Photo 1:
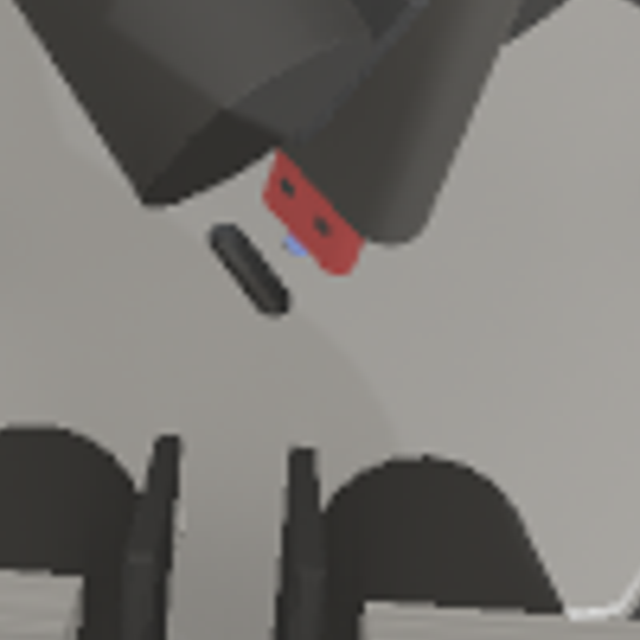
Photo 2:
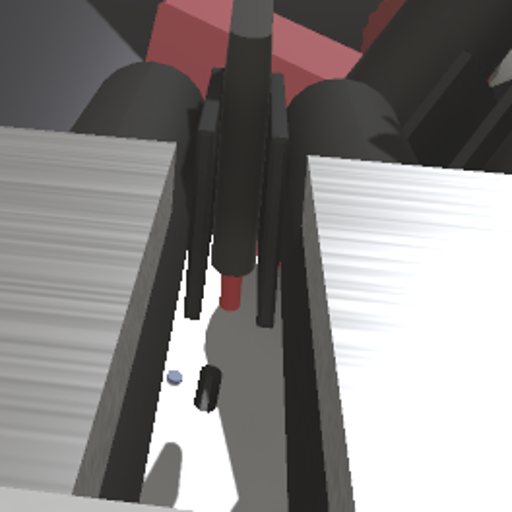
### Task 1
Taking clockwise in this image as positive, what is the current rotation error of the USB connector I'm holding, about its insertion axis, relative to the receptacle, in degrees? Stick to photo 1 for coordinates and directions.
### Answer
-4°
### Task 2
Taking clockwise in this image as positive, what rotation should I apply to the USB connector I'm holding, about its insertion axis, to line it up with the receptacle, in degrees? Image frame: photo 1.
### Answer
+4°
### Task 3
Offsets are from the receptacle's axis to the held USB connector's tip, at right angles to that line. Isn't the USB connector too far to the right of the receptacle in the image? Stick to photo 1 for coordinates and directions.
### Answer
Yes
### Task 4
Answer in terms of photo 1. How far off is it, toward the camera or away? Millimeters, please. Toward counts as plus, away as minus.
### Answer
+3.3 mm
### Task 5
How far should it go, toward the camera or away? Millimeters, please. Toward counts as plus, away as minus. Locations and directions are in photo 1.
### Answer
-3.3 mm
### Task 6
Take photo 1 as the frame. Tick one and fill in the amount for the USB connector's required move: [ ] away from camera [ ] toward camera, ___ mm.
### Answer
Away from camera, 3.3 mm
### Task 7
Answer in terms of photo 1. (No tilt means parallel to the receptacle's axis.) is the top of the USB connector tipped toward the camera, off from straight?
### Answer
no
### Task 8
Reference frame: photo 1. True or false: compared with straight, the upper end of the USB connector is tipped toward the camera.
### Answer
False
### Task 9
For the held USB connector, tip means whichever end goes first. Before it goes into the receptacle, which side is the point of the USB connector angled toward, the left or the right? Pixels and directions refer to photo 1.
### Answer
It's angled toward the left.
